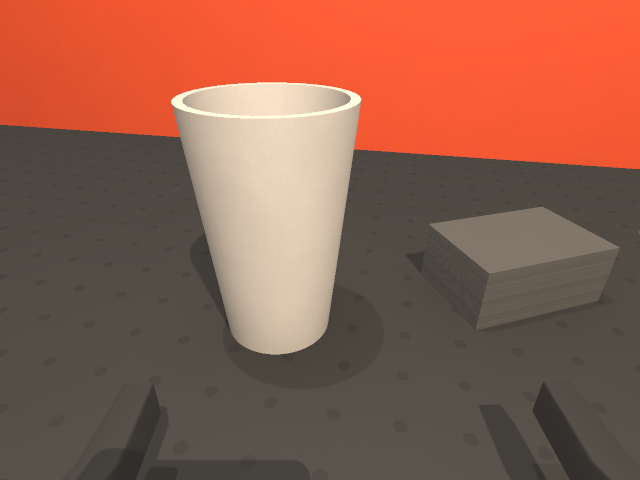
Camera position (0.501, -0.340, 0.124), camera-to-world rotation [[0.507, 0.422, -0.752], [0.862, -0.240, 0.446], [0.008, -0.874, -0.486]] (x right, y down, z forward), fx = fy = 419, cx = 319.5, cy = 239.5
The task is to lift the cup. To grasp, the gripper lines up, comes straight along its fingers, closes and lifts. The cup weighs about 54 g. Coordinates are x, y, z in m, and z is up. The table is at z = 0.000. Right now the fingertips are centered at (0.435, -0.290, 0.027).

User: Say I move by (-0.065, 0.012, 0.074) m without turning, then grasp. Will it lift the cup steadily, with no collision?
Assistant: Yes

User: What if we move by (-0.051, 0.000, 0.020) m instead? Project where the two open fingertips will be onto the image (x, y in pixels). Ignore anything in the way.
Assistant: (114, 257) and (423, 257)

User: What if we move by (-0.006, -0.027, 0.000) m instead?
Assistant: (48, 422) and (453, 420)

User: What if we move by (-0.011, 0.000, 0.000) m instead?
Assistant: (149, 372) and (504, 371)

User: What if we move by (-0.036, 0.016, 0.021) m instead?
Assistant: (171, 262) and (488, 262)
